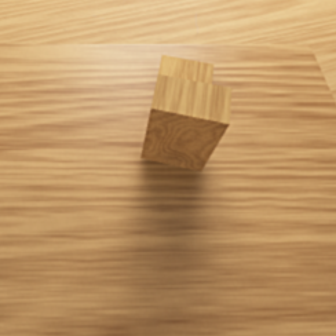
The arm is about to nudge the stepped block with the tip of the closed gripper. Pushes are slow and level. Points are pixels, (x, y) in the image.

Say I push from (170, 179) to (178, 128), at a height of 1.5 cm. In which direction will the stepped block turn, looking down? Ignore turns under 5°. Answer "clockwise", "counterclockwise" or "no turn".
no turn
